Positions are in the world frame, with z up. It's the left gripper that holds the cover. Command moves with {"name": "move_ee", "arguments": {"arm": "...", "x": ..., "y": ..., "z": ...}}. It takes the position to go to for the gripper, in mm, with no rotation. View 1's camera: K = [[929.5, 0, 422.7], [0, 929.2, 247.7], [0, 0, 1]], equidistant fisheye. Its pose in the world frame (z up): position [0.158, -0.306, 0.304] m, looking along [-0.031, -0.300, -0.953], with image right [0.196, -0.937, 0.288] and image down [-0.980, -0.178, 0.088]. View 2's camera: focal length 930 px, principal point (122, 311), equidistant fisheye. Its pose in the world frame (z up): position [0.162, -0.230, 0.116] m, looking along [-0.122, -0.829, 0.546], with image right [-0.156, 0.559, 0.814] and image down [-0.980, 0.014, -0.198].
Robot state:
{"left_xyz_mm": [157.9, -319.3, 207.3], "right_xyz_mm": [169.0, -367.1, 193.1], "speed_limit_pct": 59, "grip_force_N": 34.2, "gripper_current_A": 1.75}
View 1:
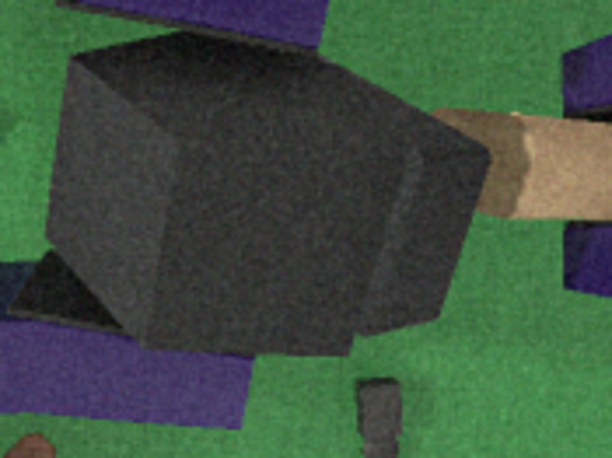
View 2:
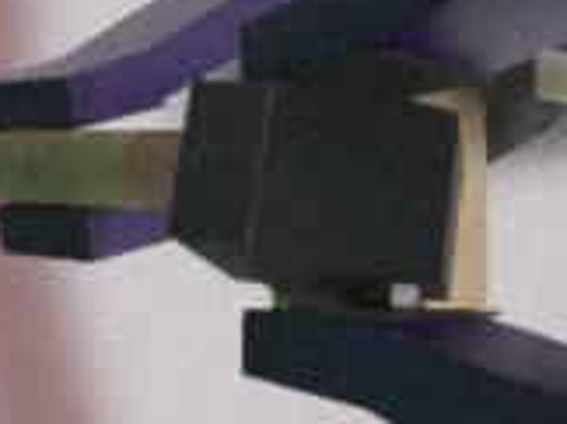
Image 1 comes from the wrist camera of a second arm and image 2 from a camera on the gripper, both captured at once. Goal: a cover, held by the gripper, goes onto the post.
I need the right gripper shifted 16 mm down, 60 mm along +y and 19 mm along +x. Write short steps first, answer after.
Now at [169.0, -367.1, 193.1]
Move by [19.0, 60.0, -16.0]
x: 169.0 + 19.0 = 188.0
y: -367.1 + 60.0 = -307.1
z: 193.1 - 16.0 = 177.1
=> {"name": "move_ee", "arguments": {"arm": "right", "x": 188.0, "y": -307.1, "z": 177.1}}
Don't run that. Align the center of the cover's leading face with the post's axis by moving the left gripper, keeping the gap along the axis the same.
{"name": "move_ee", "arguments": {"arm": "left", "x": 160.2, "y": -320.3, "z": 212.6}}
